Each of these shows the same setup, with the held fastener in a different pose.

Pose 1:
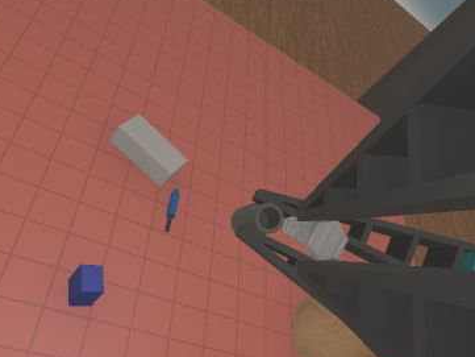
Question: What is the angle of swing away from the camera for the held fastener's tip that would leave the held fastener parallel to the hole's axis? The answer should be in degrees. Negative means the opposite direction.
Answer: 2

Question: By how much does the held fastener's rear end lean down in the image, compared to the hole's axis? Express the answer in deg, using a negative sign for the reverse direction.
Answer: 11

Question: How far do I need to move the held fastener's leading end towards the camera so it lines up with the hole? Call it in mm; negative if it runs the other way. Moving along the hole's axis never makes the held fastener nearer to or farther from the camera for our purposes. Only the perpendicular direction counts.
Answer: 0.6
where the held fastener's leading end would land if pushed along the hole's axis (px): [272, 228]

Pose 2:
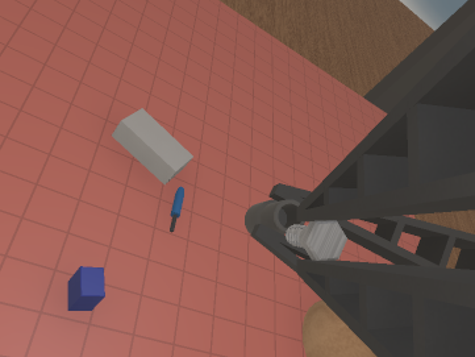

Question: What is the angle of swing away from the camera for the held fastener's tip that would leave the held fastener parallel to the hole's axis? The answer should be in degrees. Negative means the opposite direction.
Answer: -1

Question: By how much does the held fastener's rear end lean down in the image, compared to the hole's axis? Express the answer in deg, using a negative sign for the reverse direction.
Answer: 4

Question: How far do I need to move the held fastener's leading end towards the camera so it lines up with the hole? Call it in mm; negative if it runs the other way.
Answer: 1.1
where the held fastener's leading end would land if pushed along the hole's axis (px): [294, 234]

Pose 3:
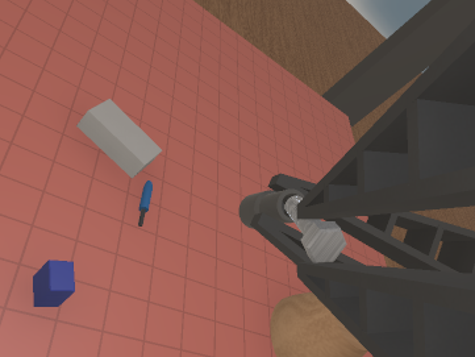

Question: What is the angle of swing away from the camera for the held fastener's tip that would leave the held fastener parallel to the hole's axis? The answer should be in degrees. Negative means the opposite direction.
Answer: -8

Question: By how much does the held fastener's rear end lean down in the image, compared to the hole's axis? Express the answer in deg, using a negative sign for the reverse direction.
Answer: 29

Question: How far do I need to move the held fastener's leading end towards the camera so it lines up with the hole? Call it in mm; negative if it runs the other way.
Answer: -1.8
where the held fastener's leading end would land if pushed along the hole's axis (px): [288, 205]

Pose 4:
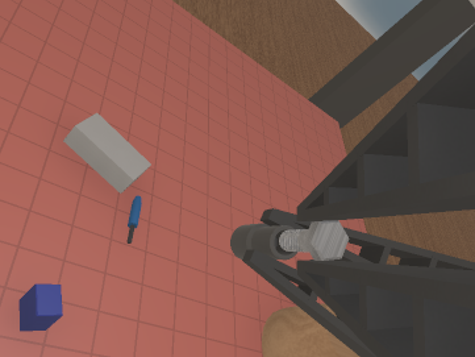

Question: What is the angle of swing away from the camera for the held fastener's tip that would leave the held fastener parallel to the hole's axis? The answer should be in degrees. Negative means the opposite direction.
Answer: 0

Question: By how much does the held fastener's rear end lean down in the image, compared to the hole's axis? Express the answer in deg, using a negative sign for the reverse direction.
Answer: 0

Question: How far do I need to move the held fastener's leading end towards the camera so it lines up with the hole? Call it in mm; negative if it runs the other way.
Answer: 0.0
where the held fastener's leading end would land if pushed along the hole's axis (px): [285, 240]

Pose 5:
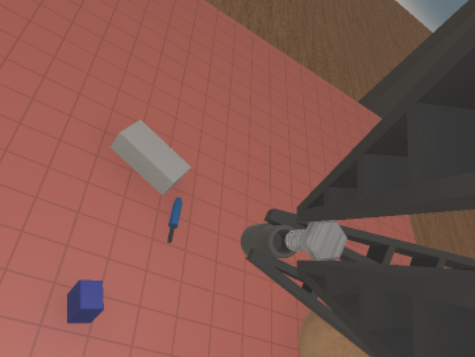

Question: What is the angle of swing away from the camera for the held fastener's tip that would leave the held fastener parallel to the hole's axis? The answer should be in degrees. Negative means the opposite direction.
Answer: 0

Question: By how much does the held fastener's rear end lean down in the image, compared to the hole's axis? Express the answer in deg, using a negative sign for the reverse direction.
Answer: 0

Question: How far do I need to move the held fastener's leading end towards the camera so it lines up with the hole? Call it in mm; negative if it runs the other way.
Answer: 1.4
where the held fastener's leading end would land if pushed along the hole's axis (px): [288, 240]

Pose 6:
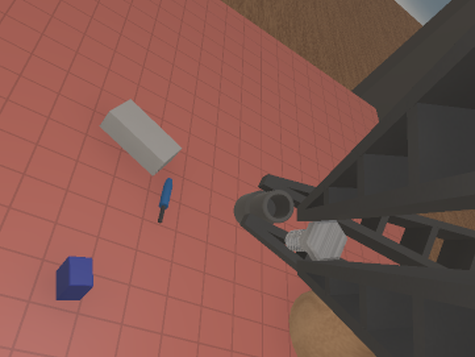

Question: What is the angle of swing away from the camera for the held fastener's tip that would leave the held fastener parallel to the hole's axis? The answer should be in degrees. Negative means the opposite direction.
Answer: -1

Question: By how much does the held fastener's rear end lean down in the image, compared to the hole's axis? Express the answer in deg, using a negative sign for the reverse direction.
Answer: -1

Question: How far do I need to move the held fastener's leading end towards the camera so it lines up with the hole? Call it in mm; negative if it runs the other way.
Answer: 3.2
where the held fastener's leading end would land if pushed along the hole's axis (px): [288, 240]

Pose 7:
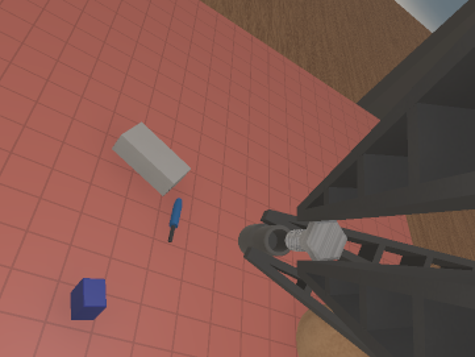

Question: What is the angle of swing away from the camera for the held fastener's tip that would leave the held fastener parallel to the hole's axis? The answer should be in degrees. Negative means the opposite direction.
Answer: 0

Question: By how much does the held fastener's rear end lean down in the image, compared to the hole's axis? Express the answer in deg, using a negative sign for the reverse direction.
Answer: 0

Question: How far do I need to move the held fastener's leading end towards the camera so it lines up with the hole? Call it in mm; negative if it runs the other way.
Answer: 0.0
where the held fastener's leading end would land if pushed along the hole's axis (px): [279, 240]

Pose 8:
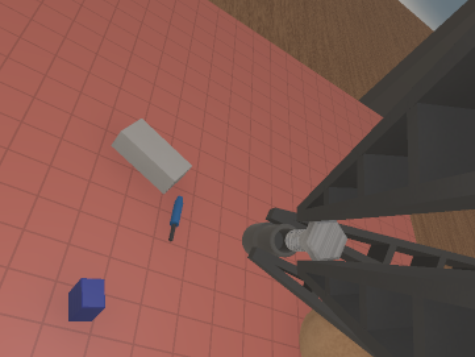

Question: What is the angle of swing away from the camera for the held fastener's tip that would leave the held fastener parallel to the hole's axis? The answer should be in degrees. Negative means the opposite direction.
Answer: 0

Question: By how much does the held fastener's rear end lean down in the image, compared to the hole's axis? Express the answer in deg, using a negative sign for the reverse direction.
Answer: 0

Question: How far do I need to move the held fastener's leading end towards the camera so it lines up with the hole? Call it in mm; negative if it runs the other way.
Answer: 0.7
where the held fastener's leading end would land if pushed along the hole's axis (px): [287, 240]
